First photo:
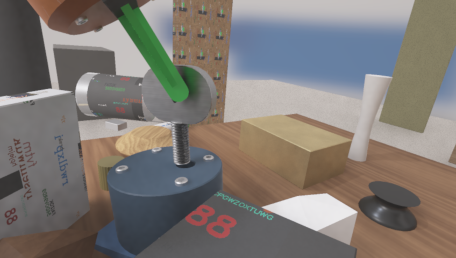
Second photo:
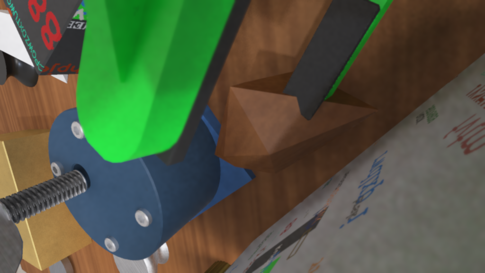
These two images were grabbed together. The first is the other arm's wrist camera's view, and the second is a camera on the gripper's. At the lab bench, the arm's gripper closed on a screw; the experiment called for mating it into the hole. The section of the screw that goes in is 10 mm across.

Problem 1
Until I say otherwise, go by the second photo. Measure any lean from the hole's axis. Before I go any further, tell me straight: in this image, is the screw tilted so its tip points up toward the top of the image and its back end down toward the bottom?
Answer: No
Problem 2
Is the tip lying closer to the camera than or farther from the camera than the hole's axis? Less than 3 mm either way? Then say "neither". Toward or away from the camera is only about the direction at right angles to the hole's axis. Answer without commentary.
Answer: neither
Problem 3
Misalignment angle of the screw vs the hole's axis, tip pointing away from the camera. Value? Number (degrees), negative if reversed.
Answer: 0.7
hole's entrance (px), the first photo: [185, 163]
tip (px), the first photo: [182, 161]
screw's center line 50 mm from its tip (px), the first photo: [176, 76]
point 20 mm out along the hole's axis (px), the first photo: [183, 132]
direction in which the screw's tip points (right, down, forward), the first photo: [0.00, 0.95, 0.32]
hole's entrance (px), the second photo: [80, 176]
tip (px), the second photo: [80, 180]
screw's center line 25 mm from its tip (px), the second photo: [4, 213]
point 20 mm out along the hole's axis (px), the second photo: [24, 201]
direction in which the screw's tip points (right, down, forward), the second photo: [0.47, -0.28, 0.83]
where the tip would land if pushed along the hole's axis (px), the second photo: [84, 178]
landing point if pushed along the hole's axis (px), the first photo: [182, 164]
